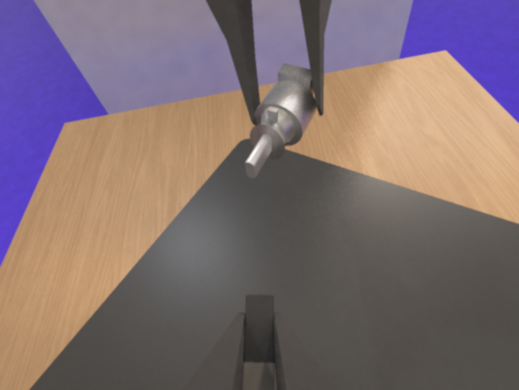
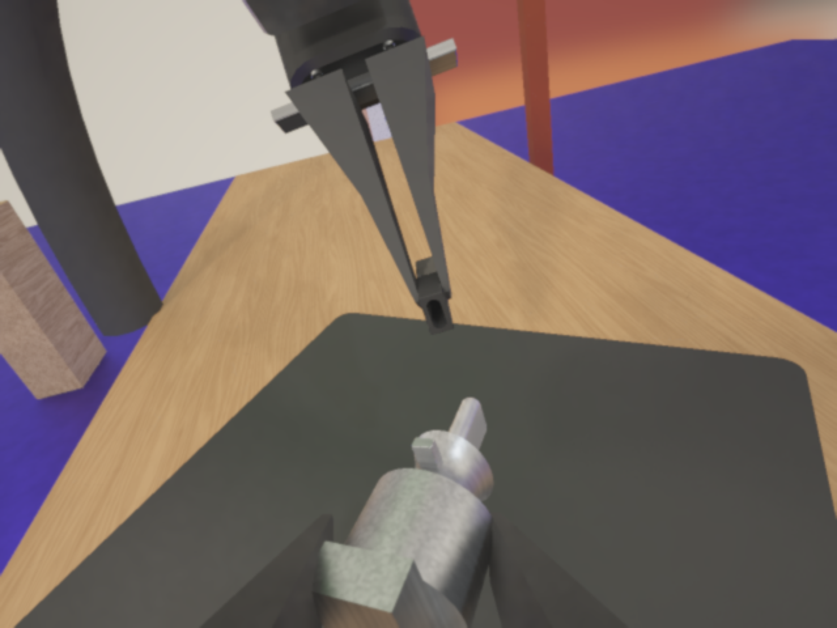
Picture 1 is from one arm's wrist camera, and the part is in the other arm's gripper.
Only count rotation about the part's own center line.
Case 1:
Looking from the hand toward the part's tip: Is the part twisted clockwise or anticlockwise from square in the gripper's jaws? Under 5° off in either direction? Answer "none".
anticlockwise

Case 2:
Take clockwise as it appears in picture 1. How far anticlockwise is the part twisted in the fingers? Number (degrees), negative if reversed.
-18.2
